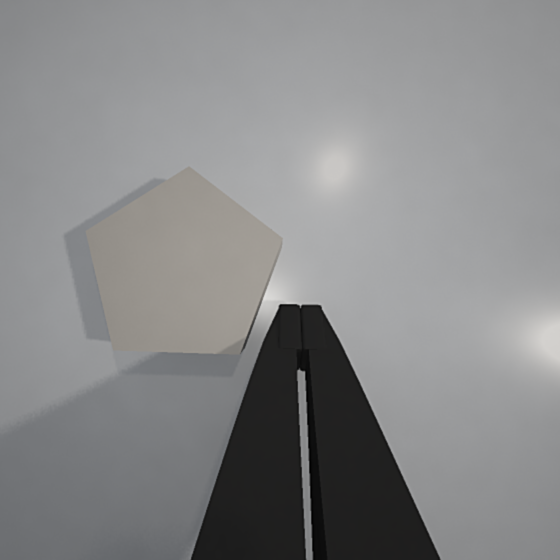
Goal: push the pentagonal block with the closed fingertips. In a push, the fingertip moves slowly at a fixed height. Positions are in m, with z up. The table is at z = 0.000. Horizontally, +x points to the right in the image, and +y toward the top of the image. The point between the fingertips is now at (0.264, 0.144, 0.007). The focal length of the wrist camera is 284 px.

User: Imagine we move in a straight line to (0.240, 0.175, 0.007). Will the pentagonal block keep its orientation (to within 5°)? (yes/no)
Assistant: no

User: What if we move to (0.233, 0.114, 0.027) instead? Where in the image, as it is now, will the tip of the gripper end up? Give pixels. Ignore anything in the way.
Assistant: (219, 402)

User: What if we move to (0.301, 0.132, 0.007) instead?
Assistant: (382, 344)

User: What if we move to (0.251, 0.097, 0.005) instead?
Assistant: (269, 426)

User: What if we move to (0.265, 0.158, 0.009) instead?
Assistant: (302, 284)
